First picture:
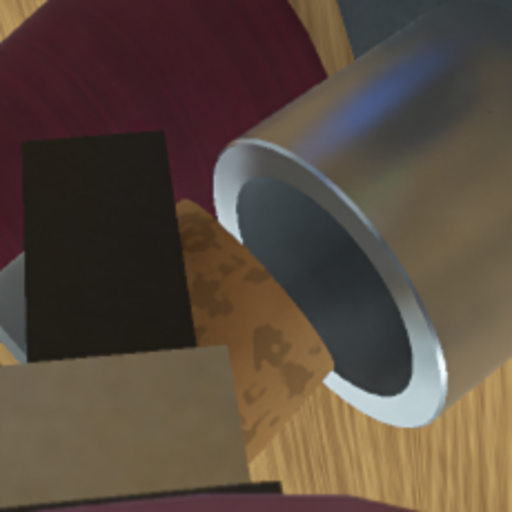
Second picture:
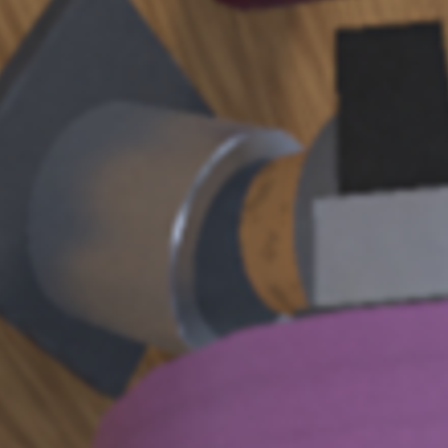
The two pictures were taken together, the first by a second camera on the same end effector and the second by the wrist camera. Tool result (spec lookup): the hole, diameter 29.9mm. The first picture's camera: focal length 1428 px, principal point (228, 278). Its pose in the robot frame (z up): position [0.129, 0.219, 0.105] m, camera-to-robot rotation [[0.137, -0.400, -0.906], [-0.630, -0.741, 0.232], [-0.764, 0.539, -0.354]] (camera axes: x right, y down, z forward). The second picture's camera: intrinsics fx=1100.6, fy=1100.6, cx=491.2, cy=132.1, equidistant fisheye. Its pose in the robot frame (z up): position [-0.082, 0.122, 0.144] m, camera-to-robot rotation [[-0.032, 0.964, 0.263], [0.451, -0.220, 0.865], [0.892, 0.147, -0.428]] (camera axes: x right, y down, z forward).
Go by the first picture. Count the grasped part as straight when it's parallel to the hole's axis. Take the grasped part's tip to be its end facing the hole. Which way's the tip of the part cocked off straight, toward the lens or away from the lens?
Toward

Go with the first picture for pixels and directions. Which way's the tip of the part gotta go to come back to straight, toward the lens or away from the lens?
Away
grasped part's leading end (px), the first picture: (256, 285)
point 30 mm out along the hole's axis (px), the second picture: (417, 292)
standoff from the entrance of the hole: 4.9 mm
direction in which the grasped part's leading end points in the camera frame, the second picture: [-0.85, 0.09, 0.52]
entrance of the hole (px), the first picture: (320, 289)
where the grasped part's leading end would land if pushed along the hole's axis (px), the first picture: (288, 262)
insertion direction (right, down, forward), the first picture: [0.76, -0.54, 0.35]

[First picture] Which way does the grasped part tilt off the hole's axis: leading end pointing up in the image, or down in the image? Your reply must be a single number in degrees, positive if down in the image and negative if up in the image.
-6
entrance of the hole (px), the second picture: (254, 251)
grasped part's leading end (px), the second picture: (298, 235)
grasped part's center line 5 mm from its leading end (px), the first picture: (224, 313)
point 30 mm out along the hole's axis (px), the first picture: (112, 441)

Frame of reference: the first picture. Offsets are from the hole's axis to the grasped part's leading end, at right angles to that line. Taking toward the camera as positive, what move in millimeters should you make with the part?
3.1 mm

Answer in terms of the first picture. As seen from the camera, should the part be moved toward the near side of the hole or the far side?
near
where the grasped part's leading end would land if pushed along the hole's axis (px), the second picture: (274, 229)
